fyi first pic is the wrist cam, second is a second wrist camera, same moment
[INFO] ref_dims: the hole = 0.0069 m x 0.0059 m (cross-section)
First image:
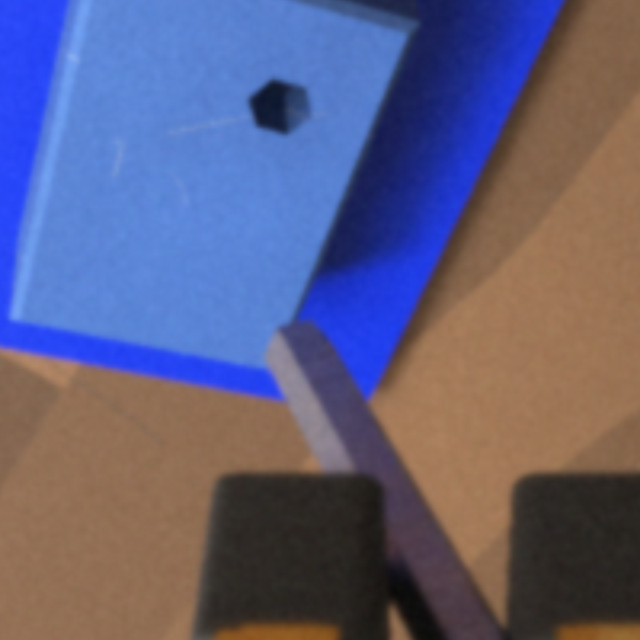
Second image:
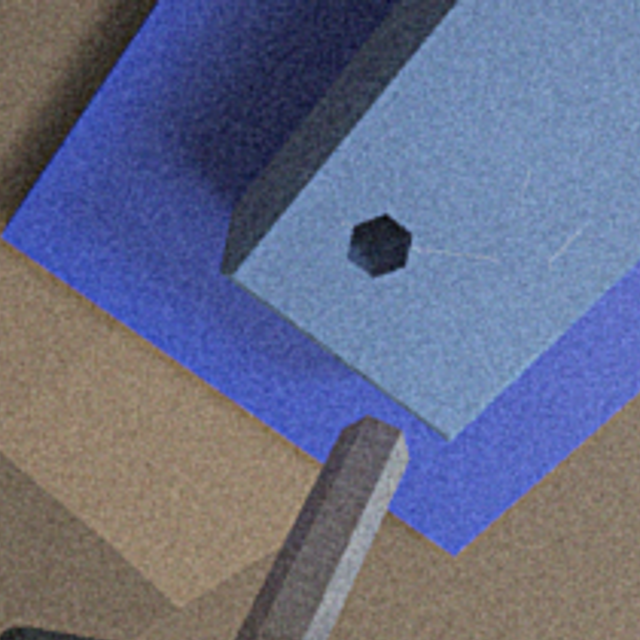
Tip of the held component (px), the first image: [296, 347]
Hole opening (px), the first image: [280, 107]
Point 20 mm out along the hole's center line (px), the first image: [290, 236]
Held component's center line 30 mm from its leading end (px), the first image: [409, 548]
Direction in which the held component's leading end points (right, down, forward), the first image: [-0.34, -0.57, 0.74]
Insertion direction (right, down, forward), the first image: [-0.11, -0.78, 0.62]
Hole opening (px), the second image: [379, 246]
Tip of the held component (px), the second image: [376, 441]
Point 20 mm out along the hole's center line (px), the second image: [377, 348]
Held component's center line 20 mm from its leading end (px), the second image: [292, 615]
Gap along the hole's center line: 35 mm
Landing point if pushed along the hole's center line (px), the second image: [380, 247]
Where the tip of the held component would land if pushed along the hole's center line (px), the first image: [278, 106]
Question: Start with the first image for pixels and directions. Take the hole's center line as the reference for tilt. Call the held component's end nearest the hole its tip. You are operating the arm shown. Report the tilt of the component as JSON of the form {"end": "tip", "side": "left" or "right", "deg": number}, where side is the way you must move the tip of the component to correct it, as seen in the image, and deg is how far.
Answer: {"end": "tip", "side": "right", "deg": 13.3}
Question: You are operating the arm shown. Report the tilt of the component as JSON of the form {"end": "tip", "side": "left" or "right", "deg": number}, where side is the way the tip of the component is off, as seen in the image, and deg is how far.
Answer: {"end": "tip", "side": "left", "deg": 13.3}
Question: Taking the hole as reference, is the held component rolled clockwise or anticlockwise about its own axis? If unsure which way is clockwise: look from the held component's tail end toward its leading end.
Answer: Anticlockwise
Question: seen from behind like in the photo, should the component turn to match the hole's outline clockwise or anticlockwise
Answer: clockwise
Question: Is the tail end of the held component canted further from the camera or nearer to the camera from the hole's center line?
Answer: Nearer
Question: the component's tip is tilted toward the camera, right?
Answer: no
